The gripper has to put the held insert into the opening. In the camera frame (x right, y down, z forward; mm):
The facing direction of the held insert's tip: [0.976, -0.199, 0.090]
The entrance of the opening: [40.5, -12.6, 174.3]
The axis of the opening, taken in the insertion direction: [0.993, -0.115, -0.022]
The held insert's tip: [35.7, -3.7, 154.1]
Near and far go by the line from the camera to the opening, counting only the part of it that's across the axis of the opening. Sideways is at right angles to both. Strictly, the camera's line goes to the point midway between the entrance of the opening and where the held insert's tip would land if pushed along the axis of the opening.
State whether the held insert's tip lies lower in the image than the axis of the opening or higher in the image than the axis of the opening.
Lower
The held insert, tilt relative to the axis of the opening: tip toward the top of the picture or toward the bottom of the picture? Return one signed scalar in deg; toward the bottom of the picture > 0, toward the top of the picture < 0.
-5
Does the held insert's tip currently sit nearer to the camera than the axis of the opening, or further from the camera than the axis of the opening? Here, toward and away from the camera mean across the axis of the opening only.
Nearer
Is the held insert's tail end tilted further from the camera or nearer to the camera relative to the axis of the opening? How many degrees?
Nearer, 7 degrees
